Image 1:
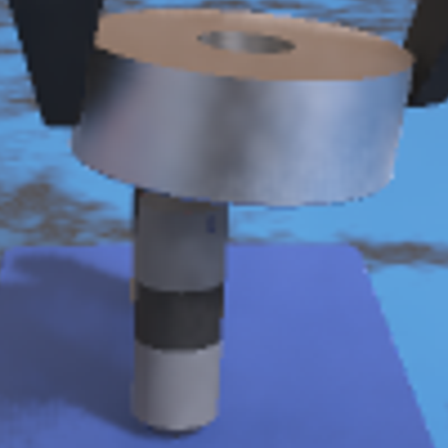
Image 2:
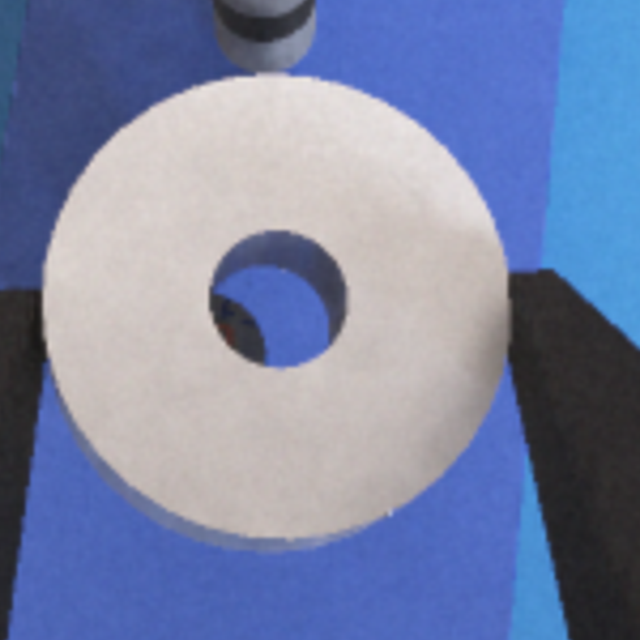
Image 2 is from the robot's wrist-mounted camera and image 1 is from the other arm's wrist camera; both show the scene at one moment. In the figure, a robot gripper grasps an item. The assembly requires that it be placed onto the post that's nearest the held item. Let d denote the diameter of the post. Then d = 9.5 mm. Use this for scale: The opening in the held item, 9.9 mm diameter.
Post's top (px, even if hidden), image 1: (184, 180)
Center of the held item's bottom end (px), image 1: (228, 159)
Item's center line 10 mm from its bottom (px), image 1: (243, 61)
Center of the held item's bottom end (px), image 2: (264, 329)
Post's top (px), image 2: (203, 348)
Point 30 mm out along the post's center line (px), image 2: (184, 264)
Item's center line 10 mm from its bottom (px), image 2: (276, 303)
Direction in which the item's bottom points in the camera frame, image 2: [-0.07, 0.30, 0.95]
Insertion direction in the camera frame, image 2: [0.03, 0.30, 0.95]
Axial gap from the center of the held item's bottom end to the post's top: 2 mm
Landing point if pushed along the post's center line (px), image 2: (264, 333)
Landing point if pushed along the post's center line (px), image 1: (227, 175)

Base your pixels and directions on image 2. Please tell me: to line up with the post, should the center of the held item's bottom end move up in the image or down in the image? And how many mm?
Down, 1 mm

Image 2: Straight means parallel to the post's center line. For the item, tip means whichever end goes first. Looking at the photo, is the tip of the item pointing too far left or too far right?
It's pointing too far left.

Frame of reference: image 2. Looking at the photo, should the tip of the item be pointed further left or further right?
It should be pointed further right.

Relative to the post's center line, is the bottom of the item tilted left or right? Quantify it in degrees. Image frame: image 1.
Left, 5.3°
